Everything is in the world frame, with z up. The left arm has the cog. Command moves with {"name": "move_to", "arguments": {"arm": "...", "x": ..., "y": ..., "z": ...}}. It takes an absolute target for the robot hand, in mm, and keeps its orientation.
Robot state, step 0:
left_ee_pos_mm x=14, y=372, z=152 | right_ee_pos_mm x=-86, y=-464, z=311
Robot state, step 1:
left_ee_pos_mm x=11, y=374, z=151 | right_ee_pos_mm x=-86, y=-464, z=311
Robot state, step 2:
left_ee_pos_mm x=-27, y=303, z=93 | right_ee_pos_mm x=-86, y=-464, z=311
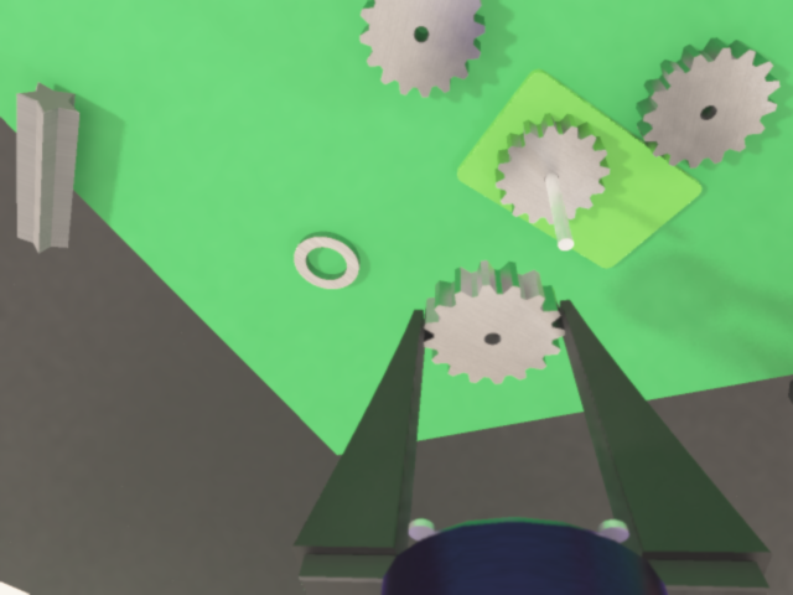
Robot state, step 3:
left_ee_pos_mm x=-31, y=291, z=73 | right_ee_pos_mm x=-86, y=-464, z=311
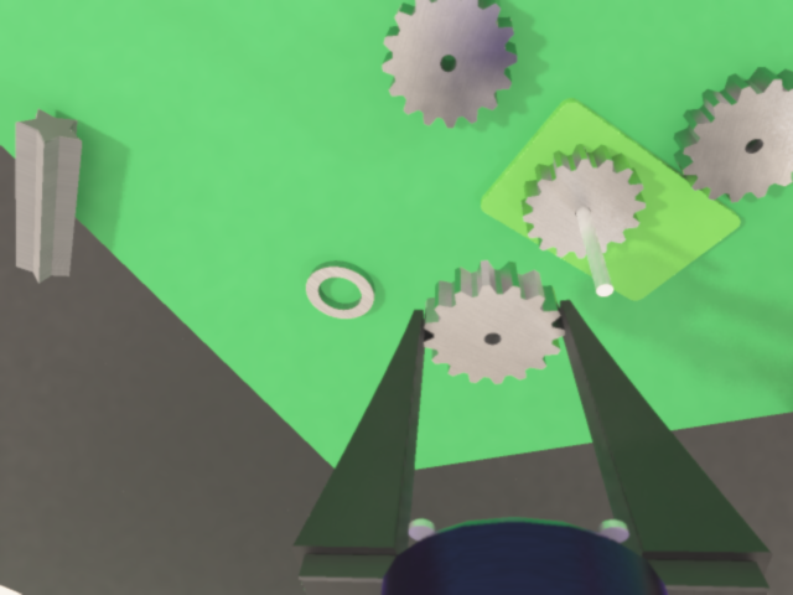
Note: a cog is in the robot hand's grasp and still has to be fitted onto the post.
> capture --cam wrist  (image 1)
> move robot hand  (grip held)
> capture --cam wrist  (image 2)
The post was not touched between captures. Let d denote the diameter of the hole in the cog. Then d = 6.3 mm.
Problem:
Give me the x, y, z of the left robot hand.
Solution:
x=-31, y=291, z=73
